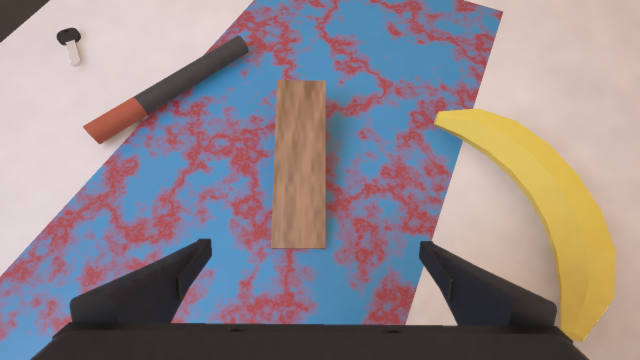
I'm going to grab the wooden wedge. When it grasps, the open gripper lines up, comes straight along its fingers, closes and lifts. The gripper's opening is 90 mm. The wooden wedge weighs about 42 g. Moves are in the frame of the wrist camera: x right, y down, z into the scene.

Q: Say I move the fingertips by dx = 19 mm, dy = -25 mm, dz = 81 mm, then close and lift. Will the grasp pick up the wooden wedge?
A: No

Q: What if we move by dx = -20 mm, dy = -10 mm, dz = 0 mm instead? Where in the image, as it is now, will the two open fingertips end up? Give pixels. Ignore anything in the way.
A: (166, 224) and (373, 226)

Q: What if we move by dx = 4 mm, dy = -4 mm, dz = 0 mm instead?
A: (220, 238) and (427, 240)
